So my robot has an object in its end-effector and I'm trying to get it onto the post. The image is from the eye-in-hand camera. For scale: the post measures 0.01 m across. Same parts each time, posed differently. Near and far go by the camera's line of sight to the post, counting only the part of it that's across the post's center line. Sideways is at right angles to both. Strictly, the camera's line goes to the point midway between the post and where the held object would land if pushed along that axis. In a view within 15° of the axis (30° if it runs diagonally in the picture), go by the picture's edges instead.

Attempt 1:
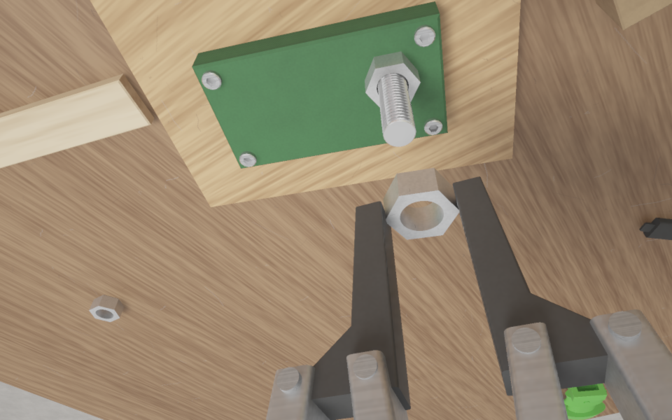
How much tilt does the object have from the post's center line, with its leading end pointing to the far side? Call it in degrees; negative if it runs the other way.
0
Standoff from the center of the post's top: 23.9 mm

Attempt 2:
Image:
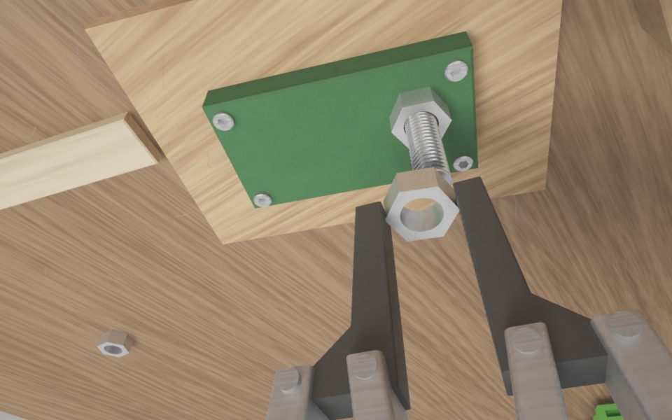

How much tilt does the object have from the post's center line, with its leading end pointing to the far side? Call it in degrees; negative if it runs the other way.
7
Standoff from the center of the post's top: 3.8 mm

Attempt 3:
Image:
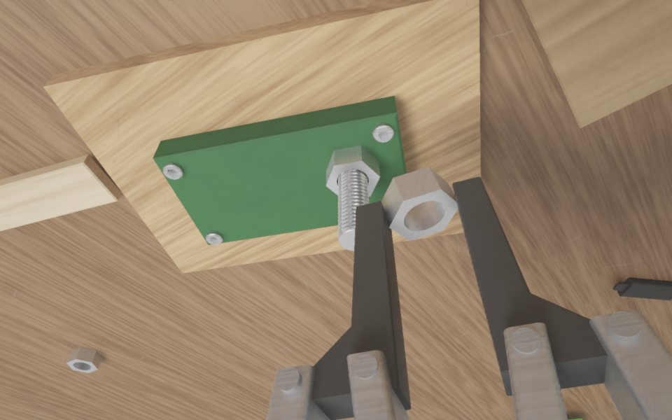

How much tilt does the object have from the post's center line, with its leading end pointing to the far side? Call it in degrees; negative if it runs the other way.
-4
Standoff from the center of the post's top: 2.0 mm

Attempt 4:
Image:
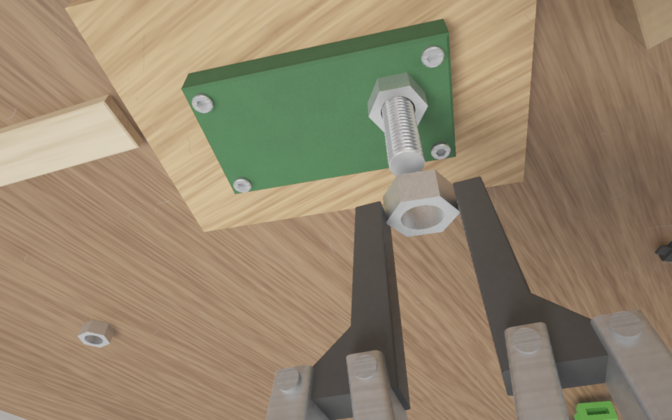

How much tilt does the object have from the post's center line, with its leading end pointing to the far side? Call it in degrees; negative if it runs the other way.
-11
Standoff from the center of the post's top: 8.5 mm

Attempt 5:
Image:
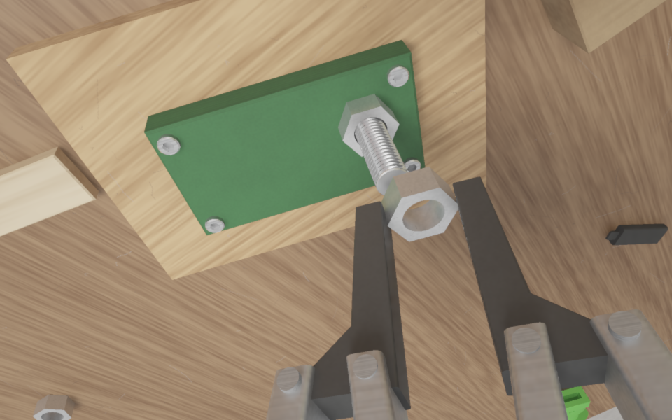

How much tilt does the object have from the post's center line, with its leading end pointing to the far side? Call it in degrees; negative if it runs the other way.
-1
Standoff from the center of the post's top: 6.5 mm

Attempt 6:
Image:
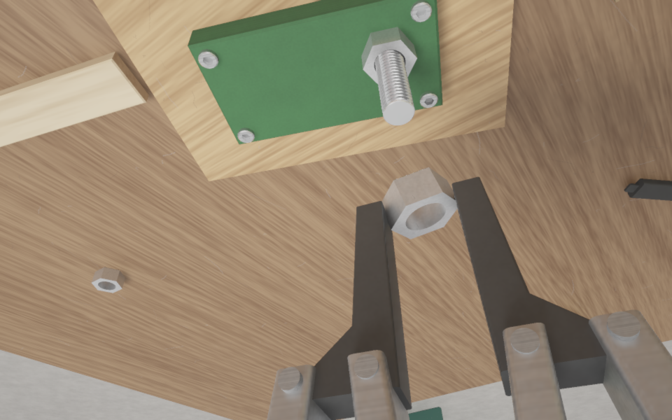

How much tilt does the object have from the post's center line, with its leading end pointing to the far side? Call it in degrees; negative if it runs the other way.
-6
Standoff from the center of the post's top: 31.6 mm

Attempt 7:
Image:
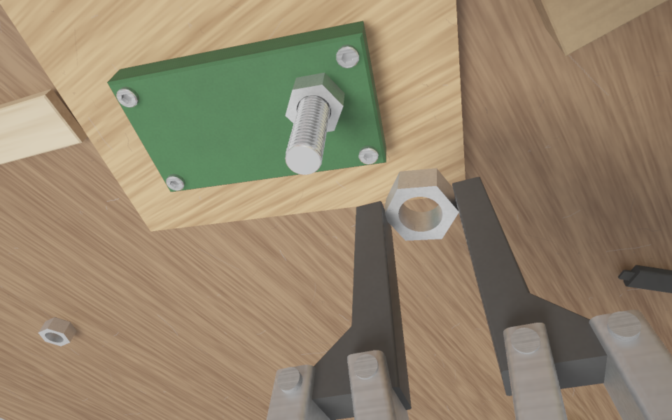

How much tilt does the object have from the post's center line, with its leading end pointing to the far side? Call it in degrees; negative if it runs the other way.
5
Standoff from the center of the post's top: 5.4 mm

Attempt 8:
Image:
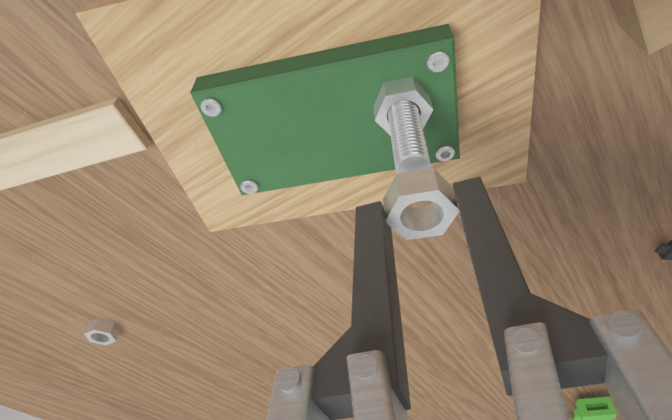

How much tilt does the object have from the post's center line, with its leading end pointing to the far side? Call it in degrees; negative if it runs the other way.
0
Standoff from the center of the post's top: 9.7 mm
